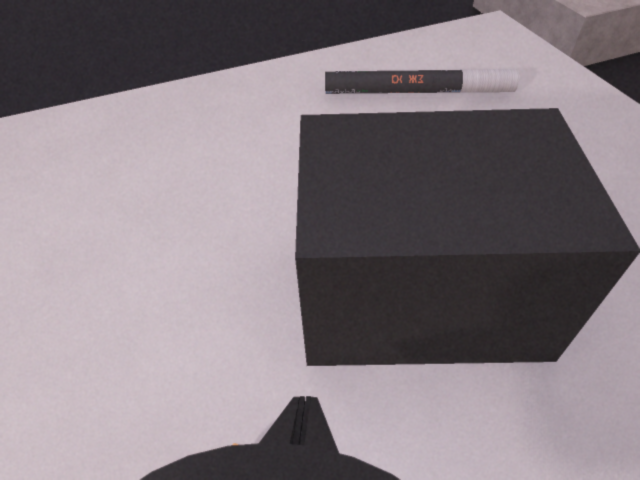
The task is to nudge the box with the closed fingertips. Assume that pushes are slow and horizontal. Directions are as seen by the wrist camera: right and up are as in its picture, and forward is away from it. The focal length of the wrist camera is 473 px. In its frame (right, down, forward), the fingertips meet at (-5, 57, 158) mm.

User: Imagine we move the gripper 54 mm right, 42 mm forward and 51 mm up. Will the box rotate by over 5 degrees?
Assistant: No

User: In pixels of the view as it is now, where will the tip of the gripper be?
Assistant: (435, 253)
